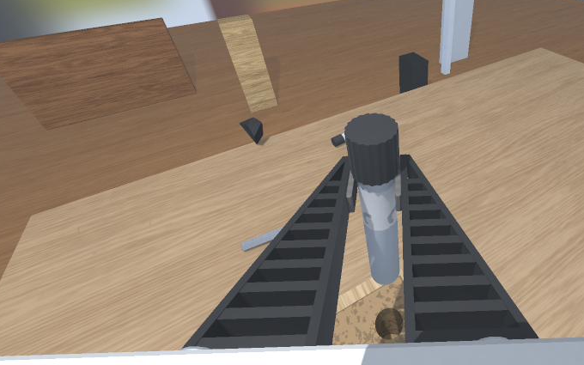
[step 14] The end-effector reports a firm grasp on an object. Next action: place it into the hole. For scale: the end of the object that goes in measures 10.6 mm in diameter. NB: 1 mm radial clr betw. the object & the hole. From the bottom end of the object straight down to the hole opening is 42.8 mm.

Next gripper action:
It's lined up and straight, so slide it straight in.

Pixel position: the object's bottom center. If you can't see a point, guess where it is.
(385, 271)

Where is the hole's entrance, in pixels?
(389, 323)

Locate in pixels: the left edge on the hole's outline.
(375, 325)

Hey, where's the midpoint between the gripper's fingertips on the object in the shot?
(377, 163)

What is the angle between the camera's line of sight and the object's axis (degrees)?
28.5

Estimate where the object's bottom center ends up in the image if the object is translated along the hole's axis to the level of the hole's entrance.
(390, 322)

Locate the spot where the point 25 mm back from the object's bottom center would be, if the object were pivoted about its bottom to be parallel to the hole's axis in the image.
(381, 230)
